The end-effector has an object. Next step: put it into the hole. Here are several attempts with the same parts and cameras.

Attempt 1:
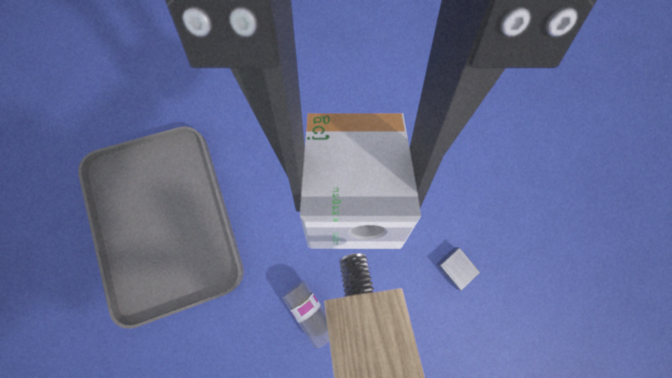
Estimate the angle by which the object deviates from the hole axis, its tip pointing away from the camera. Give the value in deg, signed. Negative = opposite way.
2
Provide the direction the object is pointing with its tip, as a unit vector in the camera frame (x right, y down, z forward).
[-0.15, -0.82, 0.55]

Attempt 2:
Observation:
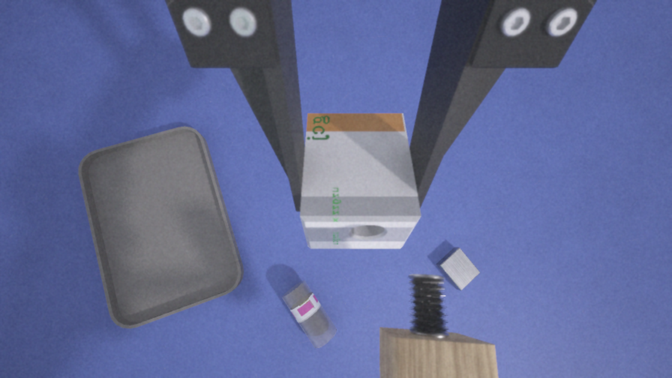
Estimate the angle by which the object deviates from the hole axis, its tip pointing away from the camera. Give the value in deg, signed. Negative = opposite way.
-9
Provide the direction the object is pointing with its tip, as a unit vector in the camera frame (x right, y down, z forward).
[0.07, -0.93, 0.36]
